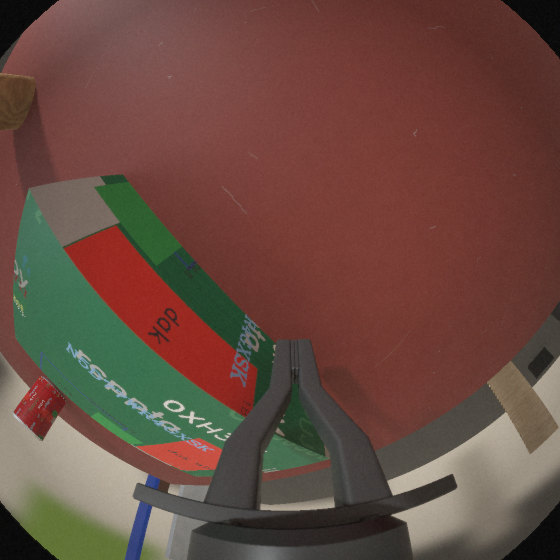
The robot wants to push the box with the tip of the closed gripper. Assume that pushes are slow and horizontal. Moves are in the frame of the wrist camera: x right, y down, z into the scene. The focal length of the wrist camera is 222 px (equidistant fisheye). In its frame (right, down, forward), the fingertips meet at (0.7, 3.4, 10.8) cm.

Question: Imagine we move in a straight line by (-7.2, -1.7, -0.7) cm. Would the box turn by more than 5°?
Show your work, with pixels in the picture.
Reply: The push goes from (293, 347) to (154, 312).
In the picture, it goes mostly left.
The center of mass is at (149, 377). Projected to the push's height, it's at (153, 370).
The push's line passes above the center of mass.
Pushing left, above the center of mass, turns it counterclockwise.
Answer: Yes.

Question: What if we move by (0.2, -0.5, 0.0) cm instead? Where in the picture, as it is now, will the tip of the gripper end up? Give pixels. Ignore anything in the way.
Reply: (297, 339)
